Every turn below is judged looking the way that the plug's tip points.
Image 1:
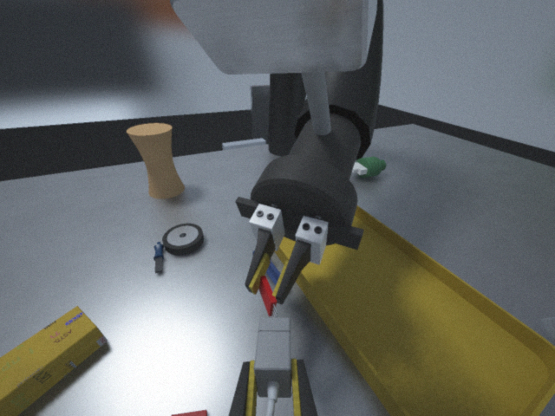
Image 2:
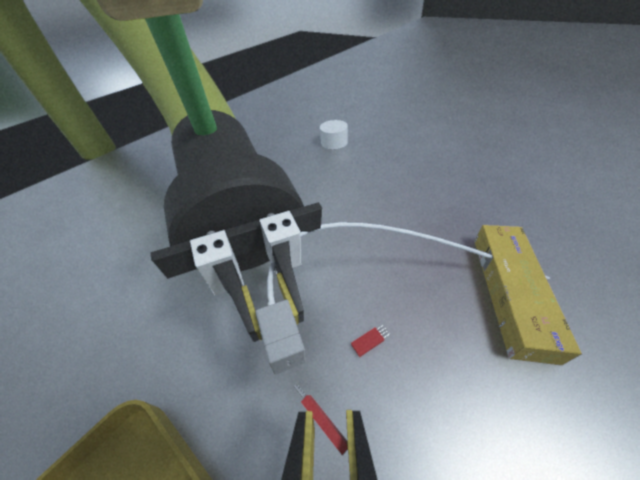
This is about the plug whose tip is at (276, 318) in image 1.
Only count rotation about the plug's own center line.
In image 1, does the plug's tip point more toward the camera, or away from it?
toward
